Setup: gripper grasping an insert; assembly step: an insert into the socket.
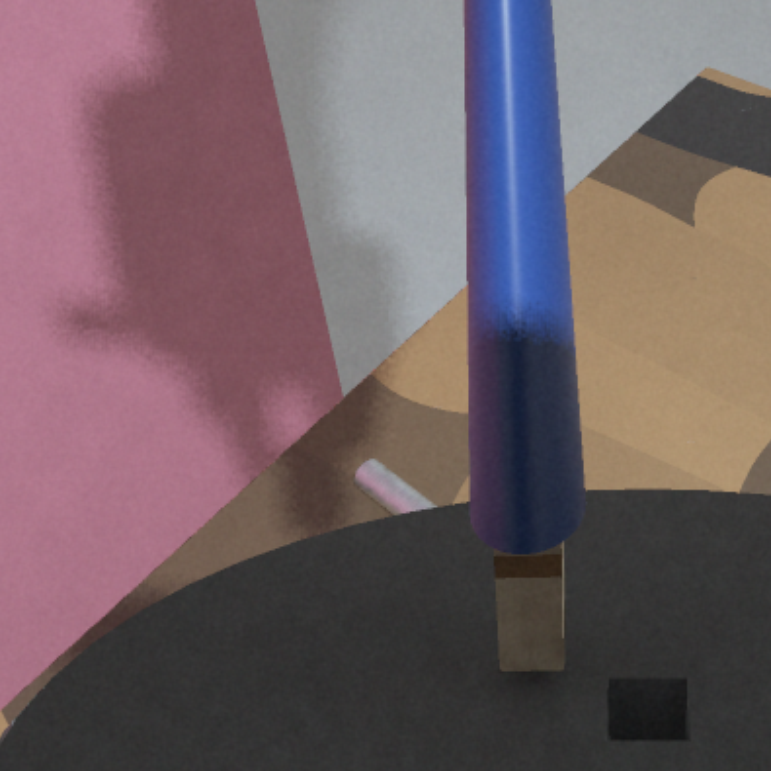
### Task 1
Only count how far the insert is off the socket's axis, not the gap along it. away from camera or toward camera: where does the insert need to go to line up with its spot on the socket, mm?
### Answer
toward camera, 3.5 mm

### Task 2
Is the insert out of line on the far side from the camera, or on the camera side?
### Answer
On the far side from the camera, 3.5 mm.

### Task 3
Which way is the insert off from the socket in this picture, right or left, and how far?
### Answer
Left, 4.5 mm
